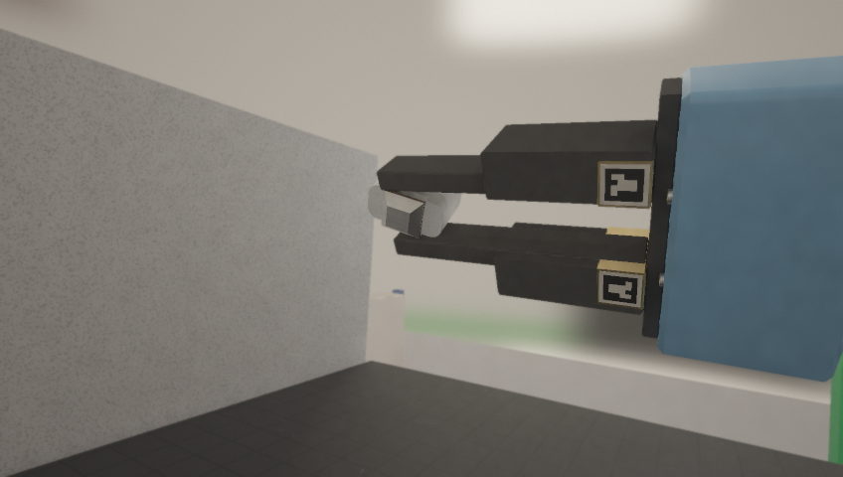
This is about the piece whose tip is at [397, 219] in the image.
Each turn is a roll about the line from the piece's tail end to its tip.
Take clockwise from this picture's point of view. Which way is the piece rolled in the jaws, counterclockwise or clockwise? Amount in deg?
clockwise, 19 degrees
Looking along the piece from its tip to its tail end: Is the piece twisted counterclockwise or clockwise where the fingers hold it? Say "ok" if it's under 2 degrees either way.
clockwise
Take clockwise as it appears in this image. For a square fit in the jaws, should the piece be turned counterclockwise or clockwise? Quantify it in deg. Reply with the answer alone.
counterclockwise, 19 degrees
